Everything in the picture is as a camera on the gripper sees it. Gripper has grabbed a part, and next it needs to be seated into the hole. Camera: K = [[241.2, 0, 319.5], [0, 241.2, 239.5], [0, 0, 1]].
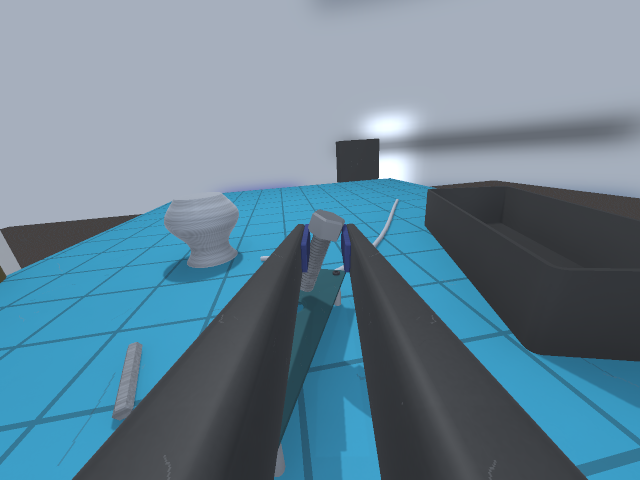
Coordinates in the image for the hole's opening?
x=293, y=305

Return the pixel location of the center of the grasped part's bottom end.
x=304, y=286

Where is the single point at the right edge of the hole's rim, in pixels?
x=303, y=304

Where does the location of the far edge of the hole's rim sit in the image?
x=292, y=299

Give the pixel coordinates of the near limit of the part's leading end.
x=305, y=291

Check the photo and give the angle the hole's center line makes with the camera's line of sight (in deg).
55

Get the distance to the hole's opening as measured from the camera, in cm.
13.6 cm

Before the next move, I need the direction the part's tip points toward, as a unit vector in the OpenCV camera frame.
[-0.31, 0.88, 0.37]

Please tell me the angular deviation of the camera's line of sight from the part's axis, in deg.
57

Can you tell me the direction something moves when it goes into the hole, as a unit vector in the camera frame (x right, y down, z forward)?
[0.07, 0.94, 0.35]

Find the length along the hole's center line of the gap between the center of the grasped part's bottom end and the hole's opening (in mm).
7

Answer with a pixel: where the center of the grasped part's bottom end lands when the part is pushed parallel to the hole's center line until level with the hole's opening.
x=305, y=296

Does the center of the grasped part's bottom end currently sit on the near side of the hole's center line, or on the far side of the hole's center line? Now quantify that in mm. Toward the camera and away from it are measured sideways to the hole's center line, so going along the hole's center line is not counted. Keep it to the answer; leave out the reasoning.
7 mm to the far side

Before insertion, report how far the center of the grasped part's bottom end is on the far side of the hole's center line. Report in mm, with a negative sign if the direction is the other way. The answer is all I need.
+7

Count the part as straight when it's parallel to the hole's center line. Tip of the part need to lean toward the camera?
Yes

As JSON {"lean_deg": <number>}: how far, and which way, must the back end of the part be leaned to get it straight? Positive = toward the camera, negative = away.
{"lean_deg": -6}

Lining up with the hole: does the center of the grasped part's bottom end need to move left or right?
left
